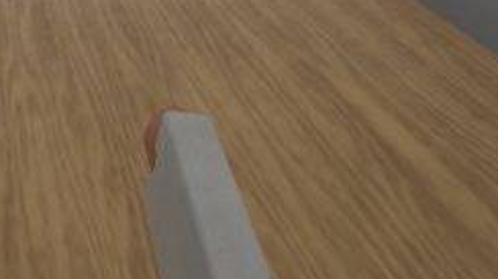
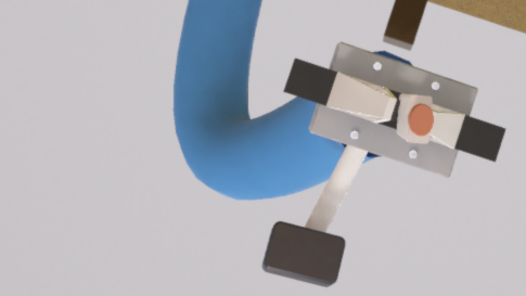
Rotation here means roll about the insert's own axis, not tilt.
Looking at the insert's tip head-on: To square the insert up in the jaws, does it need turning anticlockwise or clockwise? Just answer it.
Clockwise
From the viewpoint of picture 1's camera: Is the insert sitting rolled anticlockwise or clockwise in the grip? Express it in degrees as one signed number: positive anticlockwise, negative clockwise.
-13.8
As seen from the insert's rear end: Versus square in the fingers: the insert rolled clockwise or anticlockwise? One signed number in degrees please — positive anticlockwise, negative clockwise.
-13.8
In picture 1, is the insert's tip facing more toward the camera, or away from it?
Away
